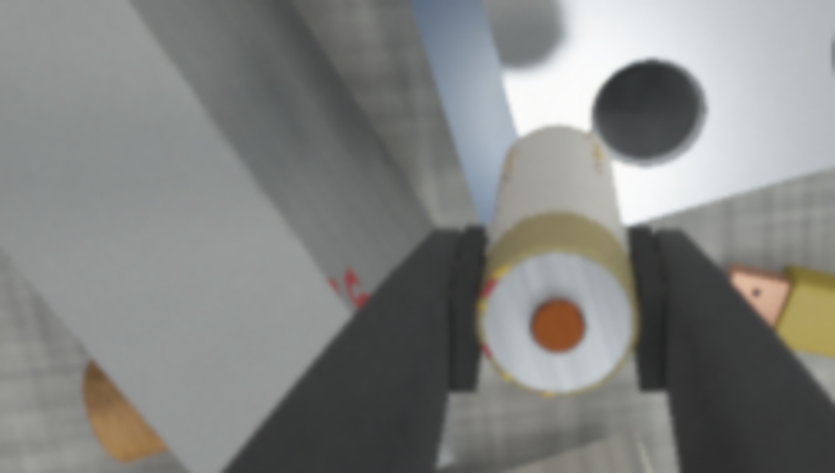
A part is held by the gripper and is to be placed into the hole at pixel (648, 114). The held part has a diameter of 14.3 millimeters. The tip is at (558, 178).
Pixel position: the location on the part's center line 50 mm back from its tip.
(558, 323)
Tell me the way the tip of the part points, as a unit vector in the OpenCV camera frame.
[-0.03, -0.26, 0.97]
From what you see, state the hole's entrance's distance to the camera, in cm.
18.8 cm
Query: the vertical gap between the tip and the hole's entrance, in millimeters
21.9 mm
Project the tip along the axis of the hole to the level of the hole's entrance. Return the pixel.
(541, 109)
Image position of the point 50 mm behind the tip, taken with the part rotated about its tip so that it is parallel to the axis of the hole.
(617, 418)
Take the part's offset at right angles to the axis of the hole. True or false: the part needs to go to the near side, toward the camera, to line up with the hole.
False
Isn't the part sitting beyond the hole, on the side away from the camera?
No
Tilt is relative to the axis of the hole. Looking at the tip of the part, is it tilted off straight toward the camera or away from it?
Away
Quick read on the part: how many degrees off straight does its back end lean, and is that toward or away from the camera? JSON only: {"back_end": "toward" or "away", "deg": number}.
{"back_end": "toward", "deg": 12.5}
